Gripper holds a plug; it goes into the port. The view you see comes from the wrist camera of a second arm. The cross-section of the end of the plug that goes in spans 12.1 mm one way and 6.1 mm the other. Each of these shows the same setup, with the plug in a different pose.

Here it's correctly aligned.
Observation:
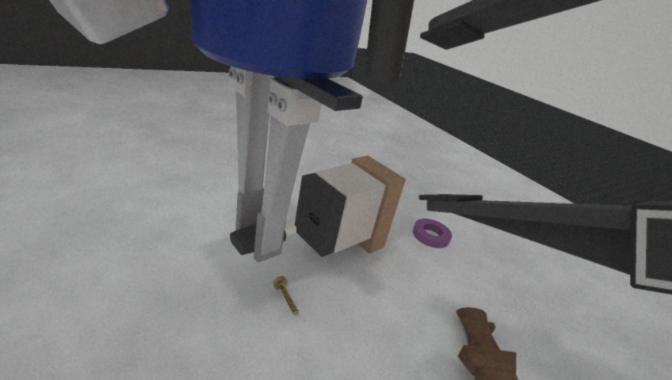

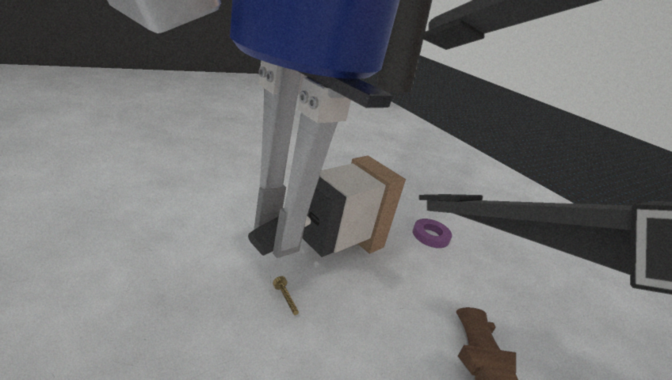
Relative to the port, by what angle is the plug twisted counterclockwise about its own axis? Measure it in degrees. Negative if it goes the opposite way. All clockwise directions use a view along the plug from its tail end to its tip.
-11.1
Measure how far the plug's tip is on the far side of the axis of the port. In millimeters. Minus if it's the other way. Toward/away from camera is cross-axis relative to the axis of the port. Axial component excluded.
-3

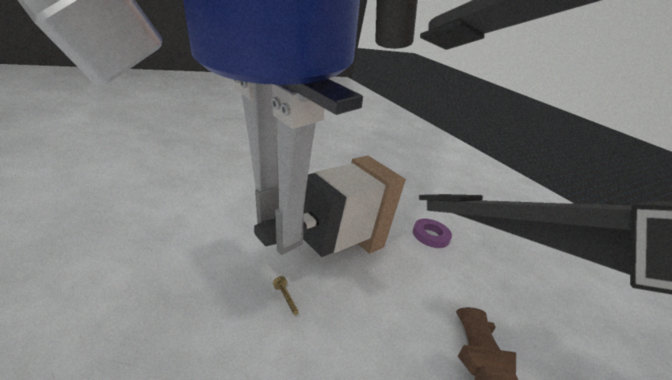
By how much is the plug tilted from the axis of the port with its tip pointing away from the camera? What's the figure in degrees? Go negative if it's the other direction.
0.3
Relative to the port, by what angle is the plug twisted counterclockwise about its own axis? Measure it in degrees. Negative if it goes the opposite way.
0.0
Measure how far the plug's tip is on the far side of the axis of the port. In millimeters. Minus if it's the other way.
0

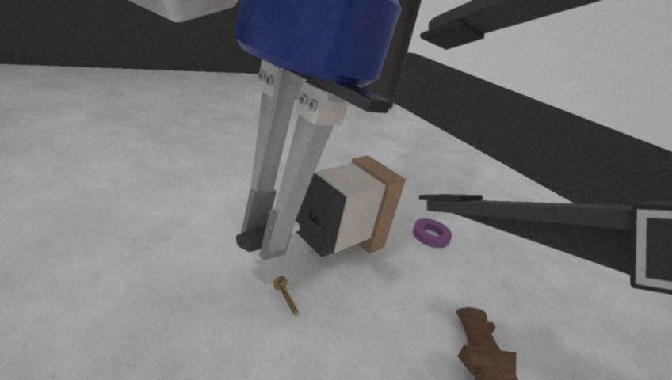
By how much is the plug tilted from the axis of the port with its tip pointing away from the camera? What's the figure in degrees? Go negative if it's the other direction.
4.9
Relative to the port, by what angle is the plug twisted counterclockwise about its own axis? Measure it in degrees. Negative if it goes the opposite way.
19.2
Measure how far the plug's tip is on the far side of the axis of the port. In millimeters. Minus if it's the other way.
4

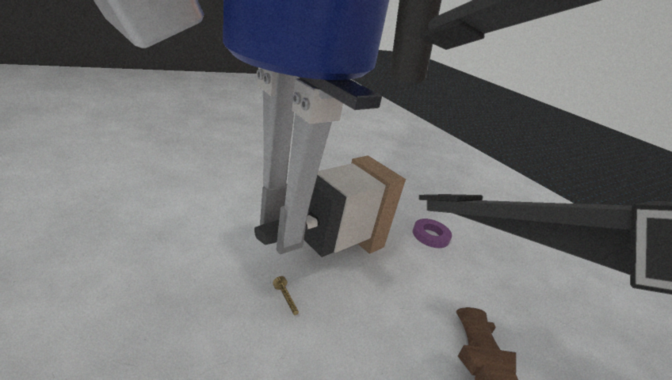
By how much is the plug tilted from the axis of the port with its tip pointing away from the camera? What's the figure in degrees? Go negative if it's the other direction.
-3.5
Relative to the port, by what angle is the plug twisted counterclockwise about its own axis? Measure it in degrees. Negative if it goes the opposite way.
17.0
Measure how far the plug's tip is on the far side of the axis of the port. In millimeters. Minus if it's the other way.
-1

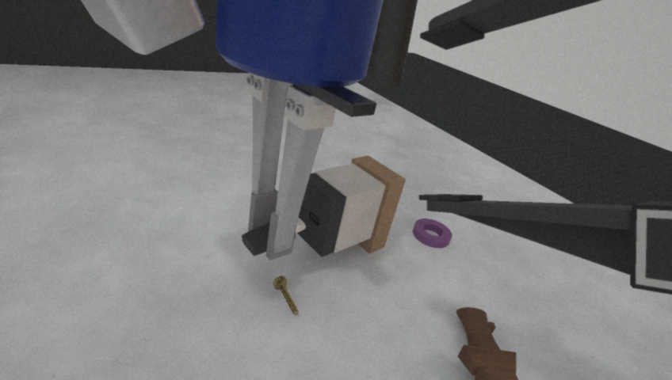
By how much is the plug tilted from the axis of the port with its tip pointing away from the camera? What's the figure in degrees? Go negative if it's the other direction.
-4.8
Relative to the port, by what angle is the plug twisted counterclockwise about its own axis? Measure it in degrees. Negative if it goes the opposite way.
0.1
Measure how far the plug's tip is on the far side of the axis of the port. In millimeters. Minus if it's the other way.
3

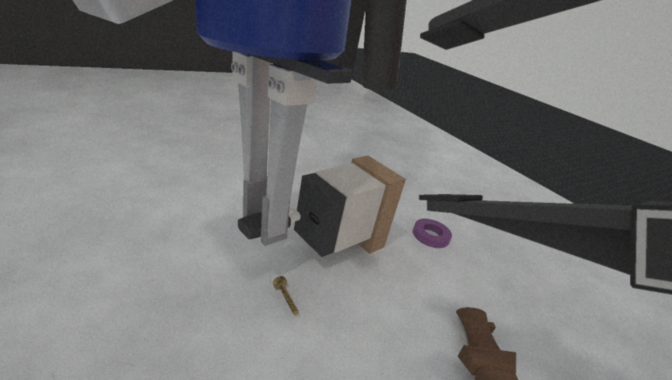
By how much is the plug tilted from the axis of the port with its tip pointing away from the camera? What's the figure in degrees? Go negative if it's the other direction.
0.3
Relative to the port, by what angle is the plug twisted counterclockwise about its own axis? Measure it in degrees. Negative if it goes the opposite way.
3.3
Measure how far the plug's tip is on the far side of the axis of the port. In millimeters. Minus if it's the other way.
7

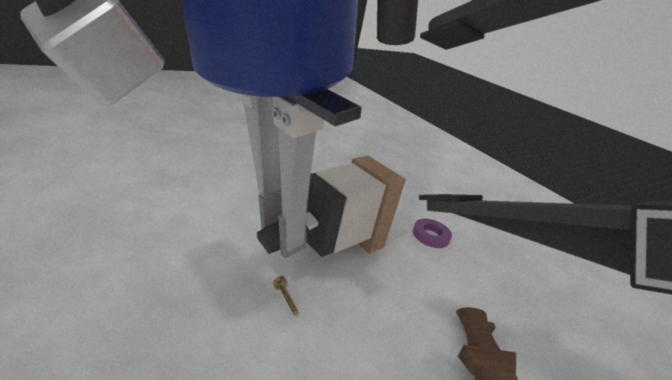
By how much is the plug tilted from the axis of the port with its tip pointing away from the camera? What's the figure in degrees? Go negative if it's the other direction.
-6.7
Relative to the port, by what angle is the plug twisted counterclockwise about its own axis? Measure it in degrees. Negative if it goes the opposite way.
-9.2
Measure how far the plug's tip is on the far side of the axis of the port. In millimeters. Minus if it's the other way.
0
